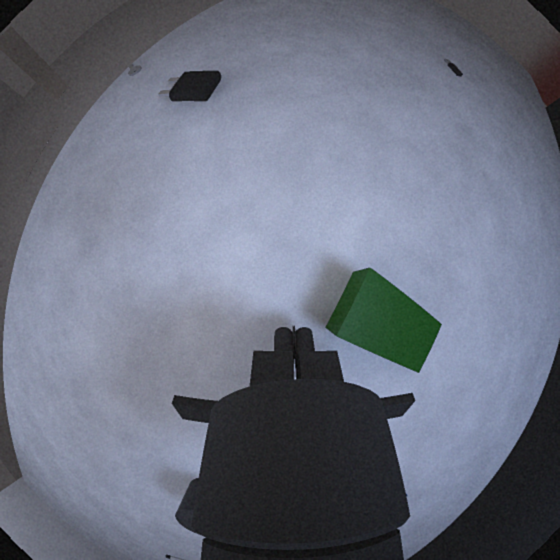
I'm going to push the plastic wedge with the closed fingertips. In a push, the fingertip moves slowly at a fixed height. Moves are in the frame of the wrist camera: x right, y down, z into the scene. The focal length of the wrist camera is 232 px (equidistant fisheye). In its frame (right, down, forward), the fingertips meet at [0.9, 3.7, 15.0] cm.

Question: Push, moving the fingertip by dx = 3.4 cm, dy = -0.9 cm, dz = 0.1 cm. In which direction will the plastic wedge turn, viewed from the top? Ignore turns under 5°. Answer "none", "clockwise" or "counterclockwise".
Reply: none

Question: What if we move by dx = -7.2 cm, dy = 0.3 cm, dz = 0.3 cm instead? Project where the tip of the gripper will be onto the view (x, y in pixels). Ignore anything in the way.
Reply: [190, 336]

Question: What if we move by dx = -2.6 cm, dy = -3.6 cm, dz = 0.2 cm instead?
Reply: [253, 282]

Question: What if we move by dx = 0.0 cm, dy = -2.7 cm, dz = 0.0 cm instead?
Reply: [293, 295]
